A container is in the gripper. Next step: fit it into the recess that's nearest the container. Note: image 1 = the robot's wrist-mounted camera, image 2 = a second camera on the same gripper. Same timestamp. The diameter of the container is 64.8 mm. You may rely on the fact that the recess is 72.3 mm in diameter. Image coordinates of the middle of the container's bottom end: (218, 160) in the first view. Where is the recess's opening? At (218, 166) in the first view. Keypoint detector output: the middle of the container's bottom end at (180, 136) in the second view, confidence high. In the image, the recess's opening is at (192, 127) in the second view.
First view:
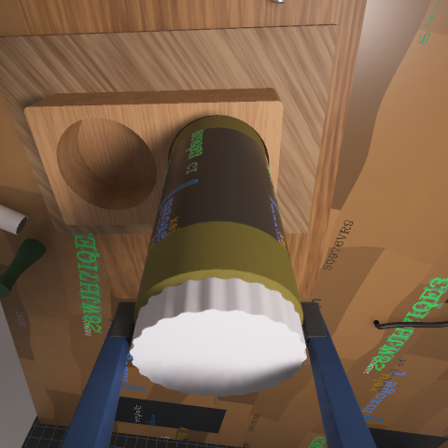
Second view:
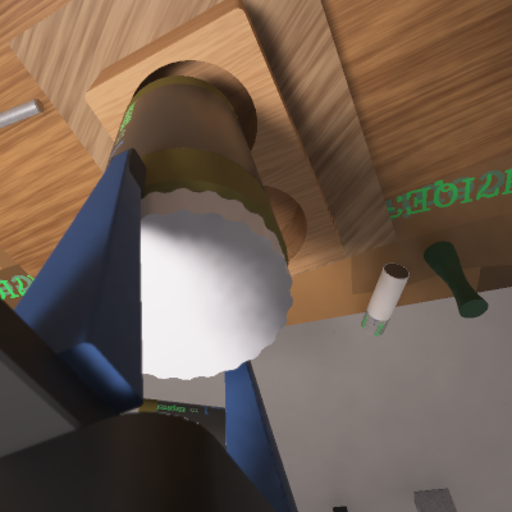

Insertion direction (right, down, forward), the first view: [0.04, -0.56, 0.83]
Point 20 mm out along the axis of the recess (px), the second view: (190, 143)
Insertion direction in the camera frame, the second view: [0.02, -0.61, 0.79]
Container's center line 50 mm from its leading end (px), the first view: (218, 204)
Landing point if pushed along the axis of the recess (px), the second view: (181, 132)
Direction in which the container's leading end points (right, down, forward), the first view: [0.00, -0.65, 0.76]
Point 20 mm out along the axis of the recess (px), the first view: (217, 178)
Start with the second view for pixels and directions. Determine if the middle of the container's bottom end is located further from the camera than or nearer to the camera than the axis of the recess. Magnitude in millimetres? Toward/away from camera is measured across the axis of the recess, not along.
Further, 4 mm
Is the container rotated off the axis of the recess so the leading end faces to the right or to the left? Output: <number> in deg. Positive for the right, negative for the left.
-4
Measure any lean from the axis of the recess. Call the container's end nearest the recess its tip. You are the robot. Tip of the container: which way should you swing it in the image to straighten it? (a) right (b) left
a
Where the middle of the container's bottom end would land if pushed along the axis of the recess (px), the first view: (218, 157)
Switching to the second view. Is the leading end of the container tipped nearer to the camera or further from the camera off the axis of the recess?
Further
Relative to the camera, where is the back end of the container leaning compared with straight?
Toward the camera
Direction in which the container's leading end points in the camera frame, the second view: [-0.06, -0.54, 0.84]
